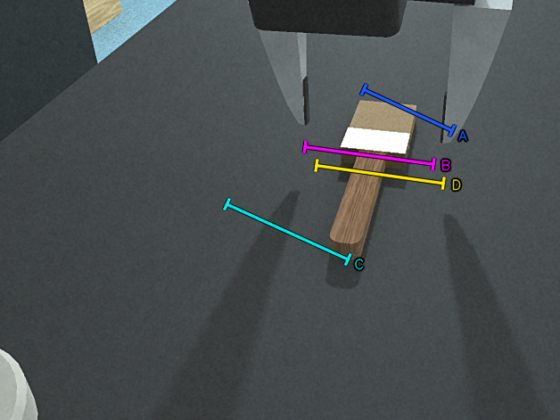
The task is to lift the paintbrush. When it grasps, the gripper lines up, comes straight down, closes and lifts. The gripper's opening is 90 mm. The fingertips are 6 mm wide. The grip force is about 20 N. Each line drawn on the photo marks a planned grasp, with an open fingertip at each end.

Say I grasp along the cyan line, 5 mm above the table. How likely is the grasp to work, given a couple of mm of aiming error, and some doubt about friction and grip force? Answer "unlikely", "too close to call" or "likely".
unlikely
